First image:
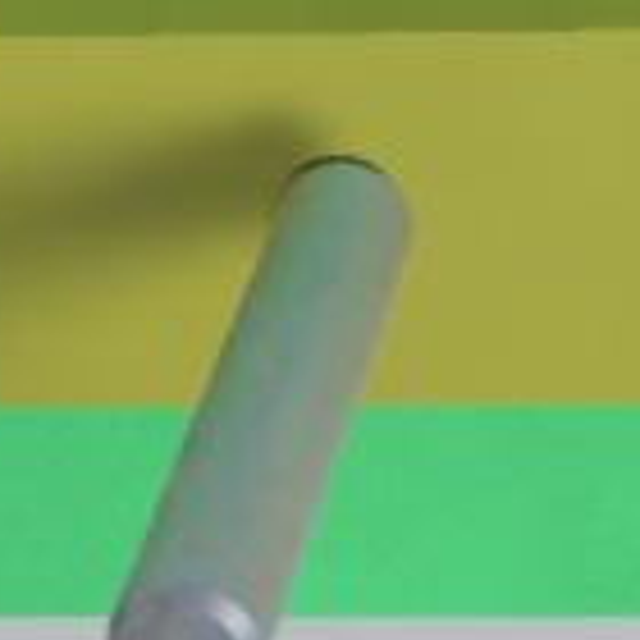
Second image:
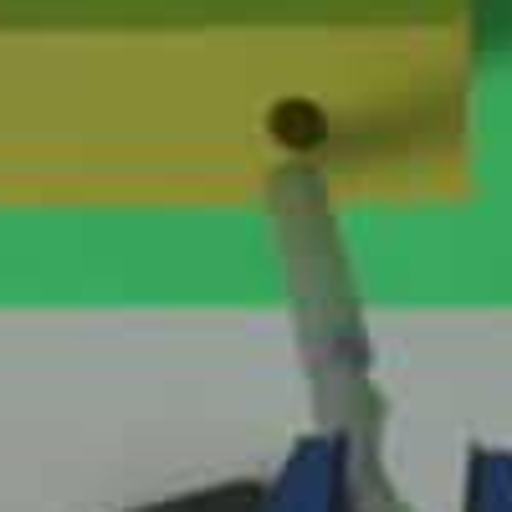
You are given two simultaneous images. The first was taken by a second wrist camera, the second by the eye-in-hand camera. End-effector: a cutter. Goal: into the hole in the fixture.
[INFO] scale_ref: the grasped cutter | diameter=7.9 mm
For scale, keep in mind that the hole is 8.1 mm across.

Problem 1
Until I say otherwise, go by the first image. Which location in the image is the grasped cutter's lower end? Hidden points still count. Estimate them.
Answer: (348, 217)

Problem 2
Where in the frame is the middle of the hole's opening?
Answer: (335, 216)

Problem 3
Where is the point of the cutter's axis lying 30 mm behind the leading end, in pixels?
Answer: (234, 519)

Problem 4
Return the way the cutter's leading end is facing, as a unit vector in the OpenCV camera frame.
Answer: [0.27, -0.68, 0.68]

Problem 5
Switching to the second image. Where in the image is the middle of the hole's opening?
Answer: (298, 125)

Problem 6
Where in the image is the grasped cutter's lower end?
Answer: (292, 183)

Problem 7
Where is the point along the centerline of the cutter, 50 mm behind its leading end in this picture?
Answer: (350, 408)

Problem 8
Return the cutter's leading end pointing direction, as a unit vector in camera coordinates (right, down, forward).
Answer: [-0.18, -0.61, 0.77]

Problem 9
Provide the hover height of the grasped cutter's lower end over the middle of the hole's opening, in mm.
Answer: 8 mm

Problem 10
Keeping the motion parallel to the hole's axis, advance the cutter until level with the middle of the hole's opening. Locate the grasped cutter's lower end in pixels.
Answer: (298, 153)

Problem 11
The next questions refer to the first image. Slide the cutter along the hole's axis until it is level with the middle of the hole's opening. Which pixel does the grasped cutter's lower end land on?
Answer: (344, 153)

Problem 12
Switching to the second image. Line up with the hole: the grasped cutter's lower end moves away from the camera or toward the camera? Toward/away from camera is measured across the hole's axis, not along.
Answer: toward

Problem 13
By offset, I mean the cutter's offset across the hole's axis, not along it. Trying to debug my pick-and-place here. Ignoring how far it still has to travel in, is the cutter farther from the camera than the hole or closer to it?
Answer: Farther

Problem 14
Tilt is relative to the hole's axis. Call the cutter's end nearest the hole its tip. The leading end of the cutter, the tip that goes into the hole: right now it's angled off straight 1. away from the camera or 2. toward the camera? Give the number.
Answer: 1

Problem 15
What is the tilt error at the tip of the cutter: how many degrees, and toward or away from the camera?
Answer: 6° away from the camera

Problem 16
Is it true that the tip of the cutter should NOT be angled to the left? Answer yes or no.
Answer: yes

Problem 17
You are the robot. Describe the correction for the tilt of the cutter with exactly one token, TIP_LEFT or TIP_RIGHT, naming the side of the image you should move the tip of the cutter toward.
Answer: TIP_RIGHT
